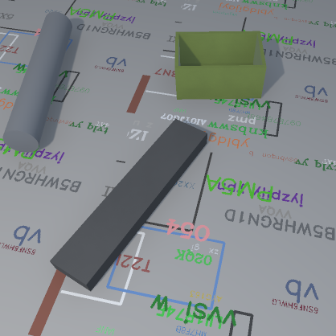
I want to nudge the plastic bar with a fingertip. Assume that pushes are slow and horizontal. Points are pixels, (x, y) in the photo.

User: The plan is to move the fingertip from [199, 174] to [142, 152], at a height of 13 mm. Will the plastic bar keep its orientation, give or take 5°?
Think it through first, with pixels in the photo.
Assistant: In the photo, it goes mostly left.
The center of mass is at [138, 194].
The push's line passes above the center of mass.
Pushing left, above the center of mass, turns it counterclockwise.
Answer: No
